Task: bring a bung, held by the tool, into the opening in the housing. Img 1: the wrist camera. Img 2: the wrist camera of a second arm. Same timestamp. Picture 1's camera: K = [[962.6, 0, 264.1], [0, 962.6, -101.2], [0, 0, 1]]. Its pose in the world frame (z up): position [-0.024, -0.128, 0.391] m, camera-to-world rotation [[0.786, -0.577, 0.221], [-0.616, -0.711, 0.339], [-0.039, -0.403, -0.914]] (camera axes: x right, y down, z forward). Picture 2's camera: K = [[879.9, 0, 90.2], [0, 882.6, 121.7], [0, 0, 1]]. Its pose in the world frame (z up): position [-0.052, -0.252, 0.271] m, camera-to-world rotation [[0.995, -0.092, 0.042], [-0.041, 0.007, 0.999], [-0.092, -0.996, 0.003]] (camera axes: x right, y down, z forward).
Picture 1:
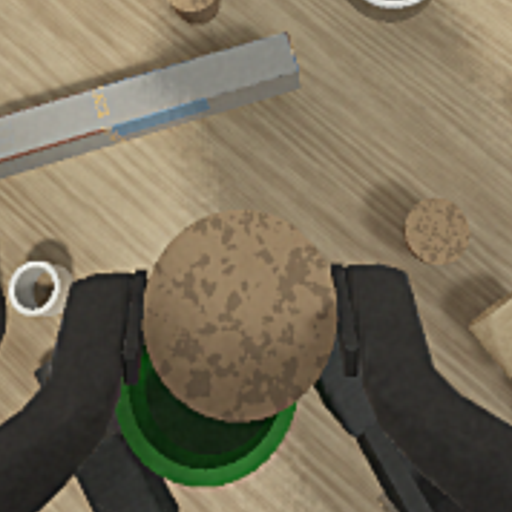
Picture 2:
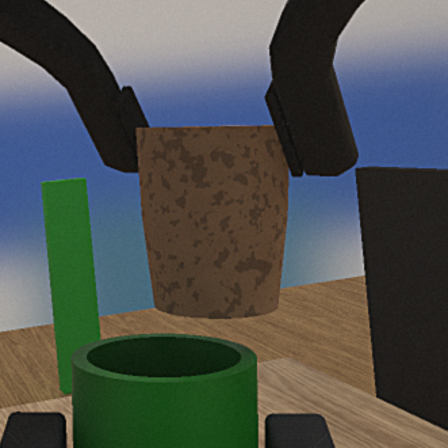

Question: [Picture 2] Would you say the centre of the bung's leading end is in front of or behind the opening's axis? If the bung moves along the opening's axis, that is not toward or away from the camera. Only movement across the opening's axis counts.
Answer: behind

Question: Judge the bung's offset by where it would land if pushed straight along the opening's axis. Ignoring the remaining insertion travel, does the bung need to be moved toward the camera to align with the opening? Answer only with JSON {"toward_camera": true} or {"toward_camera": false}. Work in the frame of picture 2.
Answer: {"toward_camera": true}

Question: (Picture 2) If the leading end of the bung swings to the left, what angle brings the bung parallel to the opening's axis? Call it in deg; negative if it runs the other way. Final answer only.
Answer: 0

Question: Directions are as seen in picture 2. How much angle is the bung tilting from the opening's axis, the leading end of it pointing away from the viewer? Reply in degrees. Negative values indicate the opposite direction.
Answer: 0

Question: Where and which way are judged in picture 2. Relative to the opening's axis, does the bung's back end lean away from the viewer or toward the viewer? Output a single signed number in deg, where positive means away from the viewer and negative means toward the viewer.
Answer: 0
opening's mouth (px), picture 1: [206, 379]
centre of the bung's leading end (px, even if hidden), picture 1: [240, 321]
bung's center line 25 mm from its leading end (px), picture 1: [240, 311]
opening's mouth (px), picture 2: [163, 355]
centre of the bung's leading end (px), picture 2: [215, 305]
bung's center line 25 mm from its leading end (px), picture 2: [212, 137]
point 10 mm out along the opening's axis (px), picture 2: [162, 286]
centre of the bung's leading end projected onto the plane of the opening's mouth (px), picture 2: [216, 348]
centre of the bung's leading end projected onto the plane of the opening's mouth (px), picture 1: [240, 323]
